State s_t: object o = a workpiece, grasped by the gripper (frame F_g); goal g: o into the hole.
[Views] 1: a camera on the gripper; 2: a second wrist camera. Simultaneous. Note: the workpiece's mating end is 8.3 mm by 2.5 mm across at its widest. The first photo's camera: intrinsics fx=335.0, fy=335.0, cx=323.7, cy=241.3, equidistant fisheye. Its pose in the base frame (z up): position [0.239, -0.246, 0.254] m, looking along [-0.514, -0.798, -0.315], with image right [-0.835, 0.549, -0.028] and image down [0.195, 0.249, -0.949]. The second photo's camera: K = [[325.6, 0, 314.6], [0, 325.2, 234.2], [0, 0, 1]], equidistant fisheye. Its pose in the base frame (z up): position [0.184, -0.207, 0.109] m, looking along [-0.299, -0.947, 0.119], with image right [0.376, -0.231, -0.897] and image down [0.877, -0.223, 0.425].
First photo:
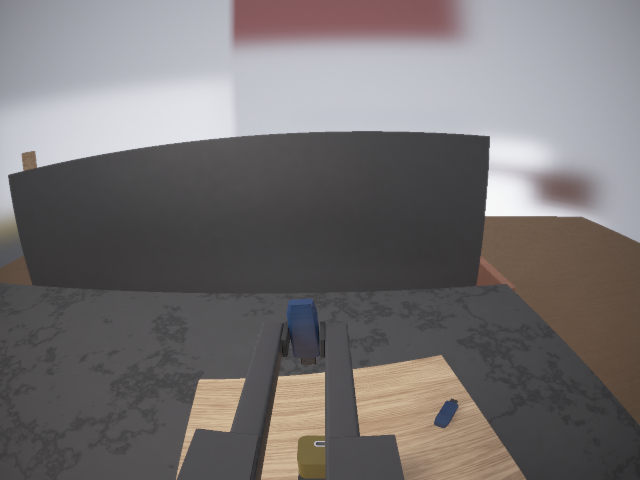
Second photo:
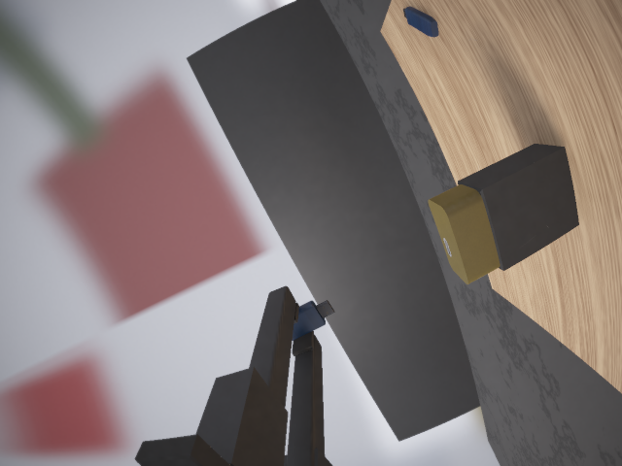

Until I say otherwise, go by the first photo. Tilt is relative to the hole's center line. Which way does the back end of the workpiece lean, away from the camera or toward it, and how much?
Toward the camera, 2 degrees.
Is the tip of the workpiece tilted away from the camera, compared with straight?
Yes
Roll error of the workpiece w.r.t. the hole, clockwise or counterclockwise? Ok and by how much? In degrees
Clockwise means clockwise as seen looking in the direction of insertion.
0°
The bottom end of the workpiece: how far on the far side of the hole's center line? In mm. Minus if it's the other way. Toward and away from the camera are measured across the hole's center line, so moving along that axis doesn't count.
+6.1
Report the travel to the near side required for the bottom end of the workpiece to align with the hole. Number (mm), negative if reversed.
+6.1
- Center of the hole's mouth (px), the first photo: (322, 443)
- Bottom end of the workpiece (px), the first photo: (308, 363)
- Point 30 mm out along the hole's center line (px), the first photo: (320, 414)
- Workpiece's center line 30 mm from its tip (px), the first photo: (302, 318)
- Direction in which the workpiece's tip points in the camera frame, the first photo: [0.08, 0.93, 0.35]
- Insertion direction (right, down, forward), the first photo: [0.03, 0.95, 0.31]
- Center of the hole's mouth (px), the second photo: (447, 247)
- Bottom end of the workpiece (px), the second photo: (331, 306)
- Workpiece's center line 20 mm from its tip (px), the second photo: (297, 323)
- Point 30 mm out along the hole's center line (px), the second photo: (392, 273)
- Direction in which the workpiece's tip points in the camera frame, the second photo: [0.87, -0.48, -0.10]
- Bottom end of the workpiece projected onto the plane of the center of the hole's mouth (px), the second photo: (446, 252)
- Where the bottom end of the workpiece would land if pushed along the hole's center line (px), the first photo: (314, 437)
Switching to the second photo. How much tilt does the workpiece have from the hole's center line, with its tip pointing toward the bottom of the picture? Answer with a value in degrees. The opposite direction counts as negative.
-4
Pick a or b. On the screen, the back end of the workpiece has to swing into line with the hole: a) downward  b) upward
b
